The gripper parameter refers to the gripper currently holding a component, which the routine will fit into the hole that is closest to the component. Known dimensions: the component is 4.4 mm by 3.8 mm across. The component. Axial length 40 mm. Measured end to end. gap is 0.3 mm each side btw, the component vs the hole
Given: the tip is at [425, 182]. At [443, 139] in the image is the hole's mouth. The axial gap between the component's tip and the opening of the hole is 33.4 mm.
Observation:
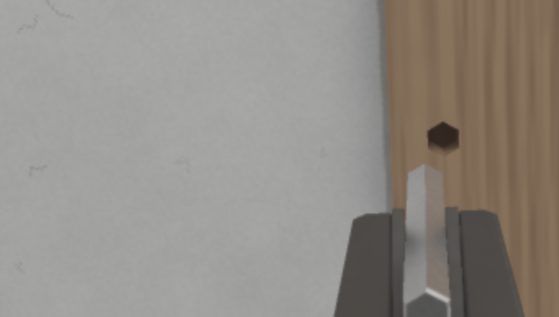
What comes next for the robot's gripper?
Move the component 3 mm right and 3 mm down in the image. Then push it straight in.
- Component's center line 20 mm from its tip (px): [426, 236]
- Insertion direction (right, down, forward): [-0.04, -0.30, 0.95]
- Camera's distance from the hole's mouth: 16.9 cm
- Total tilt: 0°
